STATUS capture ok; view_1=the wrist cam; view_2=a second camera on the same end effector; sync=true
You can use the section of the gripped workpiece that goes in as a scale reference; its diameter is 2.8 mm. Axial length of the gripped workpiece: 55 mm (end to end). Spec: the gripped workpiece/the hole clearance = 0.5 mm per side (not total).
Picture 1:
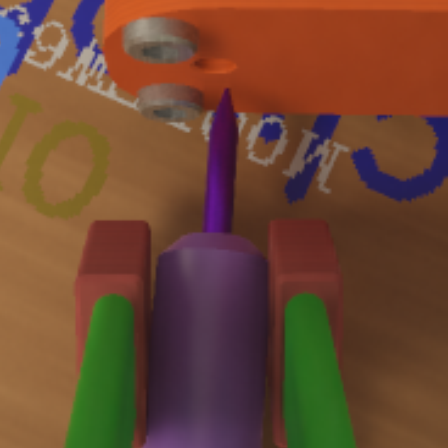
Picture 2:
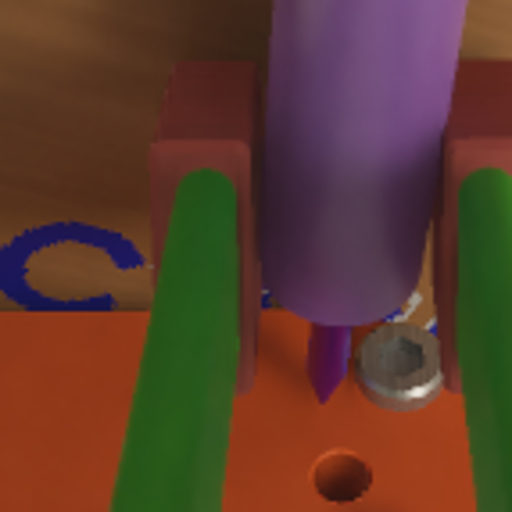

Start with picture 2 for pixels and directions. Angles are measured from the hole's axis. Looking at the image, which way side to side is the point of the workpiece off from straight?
Left

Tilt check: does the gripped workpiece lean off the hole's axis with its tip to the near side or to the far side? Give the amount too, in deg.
far side, 1°

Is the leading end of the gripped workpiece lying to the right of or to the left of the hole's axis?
left

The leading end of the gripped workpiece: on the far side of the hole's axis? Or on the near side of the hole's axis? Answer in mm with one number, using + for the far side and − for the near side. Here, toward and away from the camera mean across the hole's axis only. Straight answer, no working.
5.7

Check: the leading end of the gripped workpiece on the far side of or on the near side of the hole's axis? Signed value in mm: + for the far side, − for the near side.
5.7
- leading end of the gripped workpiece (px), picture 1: [227, 88]
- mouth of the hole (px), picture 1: [213, 66]
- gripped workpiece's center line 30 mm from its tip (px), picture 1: [204, 407]
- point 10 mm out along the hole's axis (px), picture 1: [211, 172]
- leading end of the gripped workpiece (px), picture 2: [322, 402]
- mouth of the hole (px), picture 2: [341, 476]
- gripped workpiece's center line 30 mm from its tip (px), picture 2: [355, 124]
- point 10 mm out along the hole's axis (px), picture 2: [344, 391]
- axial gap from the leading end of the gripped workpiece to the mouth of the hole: 0.2 mm
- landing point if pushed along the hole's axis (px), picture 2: [322, 403]
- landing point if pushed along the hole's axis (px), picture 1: [227, 86]

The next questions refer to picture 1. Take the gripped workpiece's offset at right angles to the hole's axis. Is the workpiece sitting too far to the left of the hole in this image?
No

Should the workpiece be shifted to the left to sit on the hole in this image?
Yes
